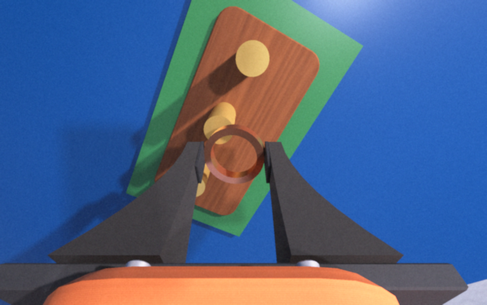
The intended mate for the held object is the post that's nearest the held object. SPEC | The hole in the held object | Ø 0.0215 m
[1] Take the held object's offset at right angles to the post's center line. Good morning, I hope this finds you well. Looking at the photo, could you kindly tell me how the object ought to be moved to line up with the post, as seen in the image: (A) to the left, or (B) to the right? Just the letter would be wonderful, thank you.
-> A
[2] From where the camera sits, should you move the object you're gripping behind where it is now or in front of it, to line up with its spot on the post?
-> In front
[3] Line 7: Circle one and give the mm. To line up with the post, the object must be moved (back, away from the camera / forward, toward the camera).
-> Forward, toward the camera, 5.7 mm
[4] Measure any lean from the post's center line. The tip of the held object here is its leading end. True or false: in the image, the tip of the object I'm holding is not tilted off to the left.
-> True
